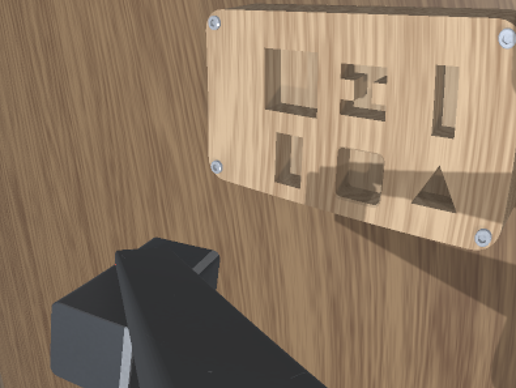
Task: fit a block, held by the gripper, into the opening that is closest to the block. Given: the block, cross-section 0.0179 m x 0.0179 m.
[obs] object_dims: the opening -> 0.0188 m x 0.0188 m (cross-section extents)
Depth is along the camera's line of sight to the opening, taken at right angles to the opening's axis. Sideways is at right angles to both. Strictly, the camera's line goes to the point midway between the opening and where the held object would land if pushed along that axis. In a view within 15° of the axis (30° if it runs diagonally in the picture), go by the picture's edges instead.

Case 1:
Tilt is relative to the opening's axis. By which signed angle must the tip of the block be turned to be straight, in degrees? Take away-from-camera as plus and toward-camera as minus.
-18°

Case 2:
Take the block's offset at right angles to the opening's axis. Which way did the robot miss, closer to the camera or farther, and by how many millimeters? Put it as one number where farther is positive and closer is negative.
-6.0 mm

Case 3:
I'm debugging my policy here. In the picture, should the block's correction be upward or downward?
Downward

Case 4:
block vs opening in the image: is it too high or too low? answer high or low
high
